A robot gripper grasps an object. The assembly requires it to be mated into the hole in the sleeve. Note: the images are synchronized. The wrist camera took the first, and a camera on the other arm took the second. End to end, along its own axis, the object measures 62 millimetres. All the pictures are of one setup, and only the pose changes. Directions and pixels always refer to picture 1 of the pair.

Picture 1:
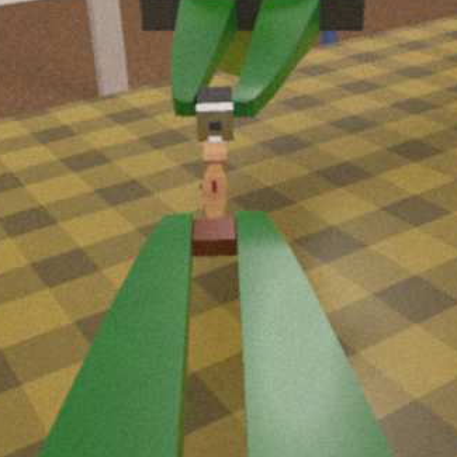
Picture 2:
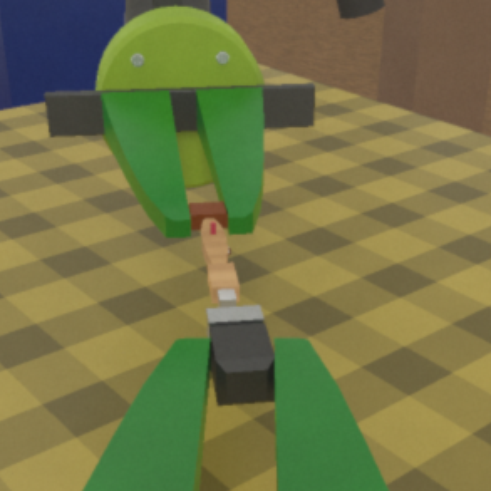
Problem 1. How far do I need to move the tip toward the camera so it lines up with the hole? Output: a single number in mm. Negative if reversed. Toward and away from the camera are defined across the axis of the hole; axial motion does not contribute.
0.0
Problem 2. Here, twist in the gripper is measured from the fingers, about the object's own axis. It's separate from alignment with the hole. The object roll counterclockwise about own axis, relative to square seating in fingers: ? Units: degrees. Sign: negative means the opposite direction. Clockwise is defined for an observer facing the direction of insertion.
0
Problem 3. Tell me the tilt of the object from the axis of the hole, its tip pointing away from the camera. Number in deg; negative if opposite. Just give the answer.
0
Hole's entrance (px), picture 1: (215, 126)

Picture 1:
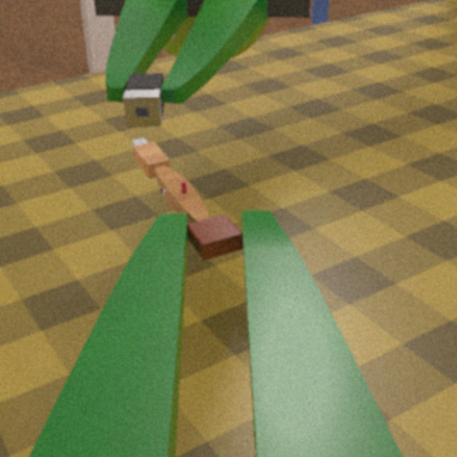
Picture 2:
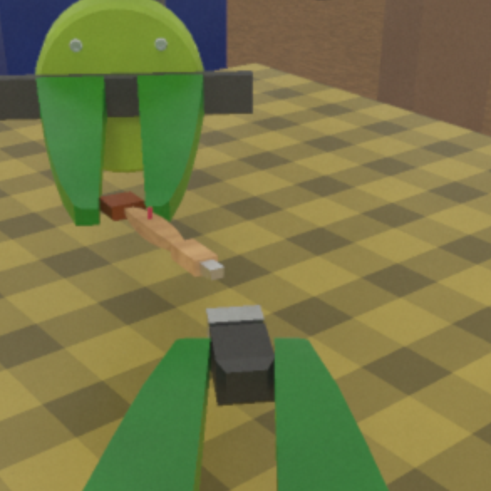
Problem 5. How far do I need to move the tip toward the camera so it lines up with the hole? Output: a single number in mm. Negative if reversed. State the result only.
-1.4
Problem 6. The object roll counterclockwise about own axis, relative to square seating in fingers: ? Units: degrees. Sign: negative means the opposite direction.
0
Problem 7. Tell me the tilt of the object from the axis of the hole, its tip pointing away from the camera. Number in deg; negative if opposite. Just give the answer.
6
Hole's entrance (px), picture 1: (142, 112)

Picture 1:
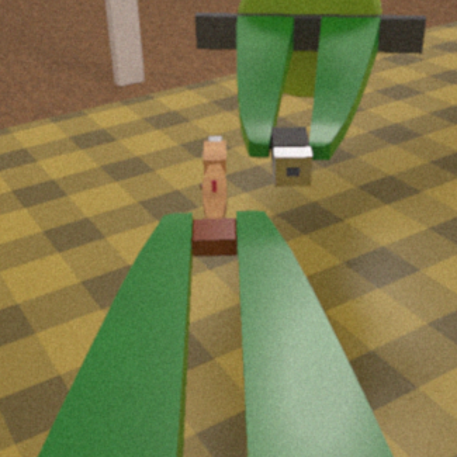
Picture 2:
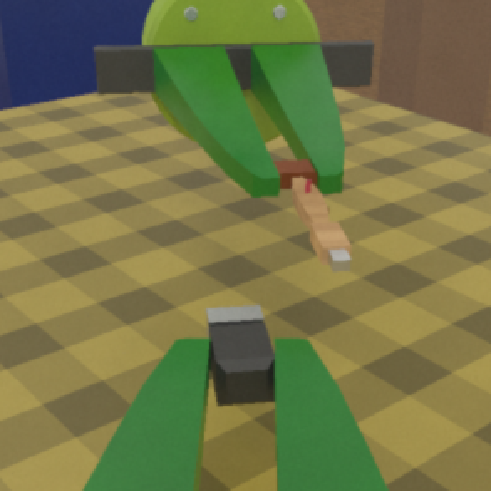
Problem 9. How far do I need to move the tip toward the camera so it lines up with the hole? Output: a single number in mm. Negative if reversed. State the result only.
-13.9
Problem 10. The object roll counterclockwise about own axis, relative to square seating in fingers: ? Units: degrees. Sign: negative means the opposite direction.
0
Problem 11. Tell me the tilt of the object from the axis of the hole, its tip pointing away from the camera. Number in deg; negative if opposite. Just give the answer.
2
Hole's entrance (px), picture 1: (293, 171)
